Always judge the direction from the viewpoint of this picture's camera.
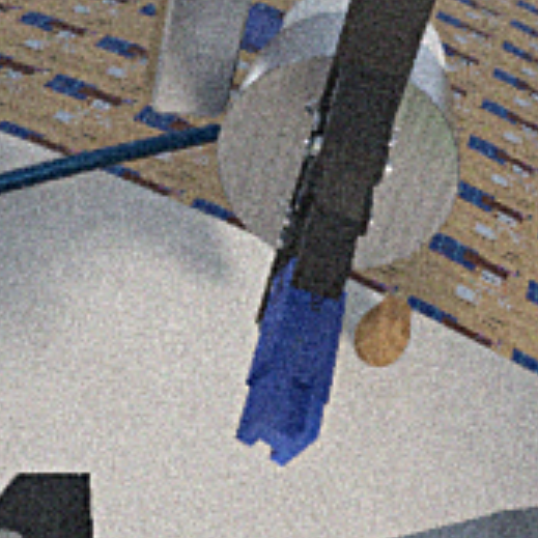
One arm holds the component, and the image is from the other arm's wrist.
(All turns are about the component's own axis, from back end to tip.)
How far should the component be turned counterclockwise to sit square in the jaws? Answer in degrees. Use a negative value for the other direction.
21
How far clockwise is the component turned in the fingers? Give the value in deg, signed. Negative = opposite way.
21
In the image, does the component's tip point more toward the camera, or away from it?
Toward
